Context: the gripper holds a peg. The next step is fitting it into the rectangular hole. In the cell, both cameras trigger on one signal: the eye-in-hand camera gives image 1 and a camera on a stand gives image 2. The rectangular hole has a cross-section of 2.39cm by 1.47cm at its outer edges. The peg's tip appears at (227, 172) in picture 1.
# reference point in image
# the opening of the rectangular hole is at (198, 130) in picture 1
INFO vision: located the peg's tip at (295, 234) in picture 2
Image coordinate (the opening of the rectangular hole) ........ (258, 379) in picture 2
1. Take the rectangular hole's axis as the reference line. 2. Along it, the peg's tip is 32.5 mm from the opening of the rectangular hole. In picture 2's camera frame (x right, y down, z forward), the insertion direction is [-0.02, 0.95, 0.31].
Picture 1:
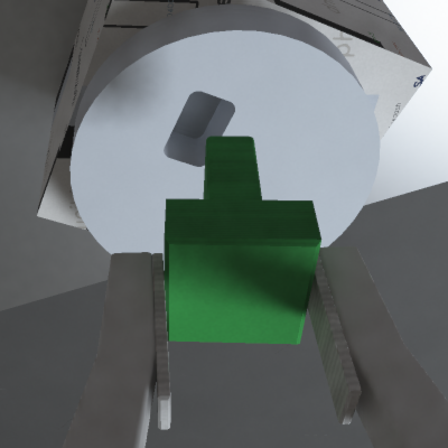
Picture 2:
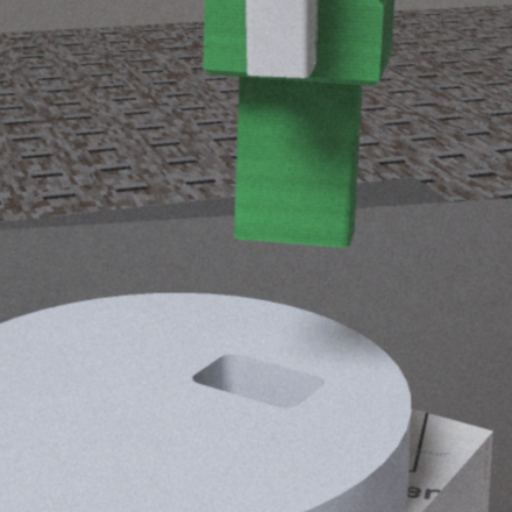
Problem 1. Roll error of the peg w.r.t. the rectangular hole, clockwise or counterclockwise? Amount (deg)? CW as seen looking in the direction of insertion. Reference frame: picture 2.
23° counterclockwise
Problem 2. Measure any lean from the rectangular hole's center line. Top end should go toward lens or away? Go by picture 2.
toward
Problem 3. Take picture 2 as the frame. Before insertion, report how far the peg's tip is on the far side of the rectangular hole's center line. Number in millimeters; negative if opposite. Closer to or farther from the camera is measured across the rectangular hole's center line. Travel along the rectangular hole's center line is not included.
-5.7
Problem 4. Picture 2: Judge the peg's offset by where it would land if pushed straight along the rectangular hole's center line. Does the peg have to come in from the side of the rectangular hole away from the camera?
No
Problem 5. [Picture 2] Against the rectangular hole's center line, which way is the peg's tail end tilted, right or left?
Right
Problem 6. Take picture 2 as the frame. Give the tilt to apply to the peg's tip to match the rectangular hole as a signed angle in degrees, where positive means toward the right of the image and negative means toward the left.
+2°
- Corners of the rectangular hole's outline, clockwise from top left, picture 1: (192, 88), (238, 104), (204, 169), (160, 155)
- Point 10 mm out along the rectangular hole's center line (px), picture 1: (201, 149)
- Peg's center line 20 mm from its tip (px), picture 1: (231, 221)
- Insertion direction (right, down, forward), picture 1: [-0.02, -0.69, 0.72]
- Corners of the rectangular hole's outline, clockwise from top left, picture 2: (186, 380), (228, 351), (330, 379), (291, 410)
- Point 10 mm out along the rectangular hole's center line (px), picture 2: (258, 333)
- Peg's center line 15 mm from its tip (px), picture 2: (298, 154)
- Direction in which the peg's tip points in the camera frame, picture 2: [-0.05, 0.97, 0.25]
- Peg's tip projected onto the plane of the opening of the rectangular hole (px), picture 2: (293, 393)
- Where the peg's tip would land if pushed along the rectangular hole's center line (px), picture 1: (215, 107)
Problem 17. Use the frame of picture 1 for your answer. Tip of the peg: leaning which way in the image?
Right
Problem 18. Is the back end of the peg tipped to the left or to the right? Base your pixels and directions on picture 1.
left
